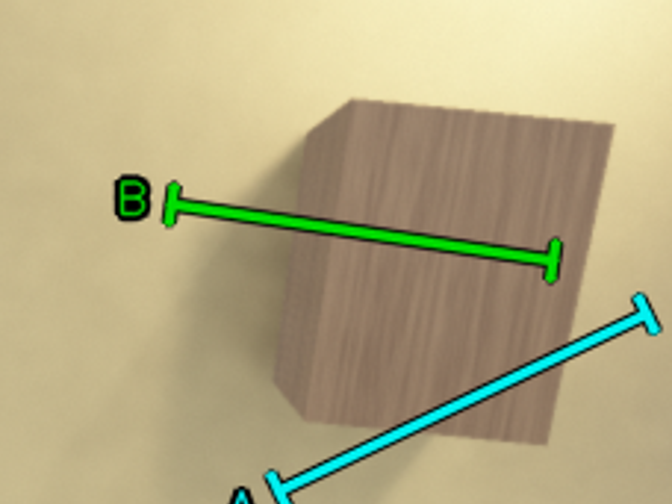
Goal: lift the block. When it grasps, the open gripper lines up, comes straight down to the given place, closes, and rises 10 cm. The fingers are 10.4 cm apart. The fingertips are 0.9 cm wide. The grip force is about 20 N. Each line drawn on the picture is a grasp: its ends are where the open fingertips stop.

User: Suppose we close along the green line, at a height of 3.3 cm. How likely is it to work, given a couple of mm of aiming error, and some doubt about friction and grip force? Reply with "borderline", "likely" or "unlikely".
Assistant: likely
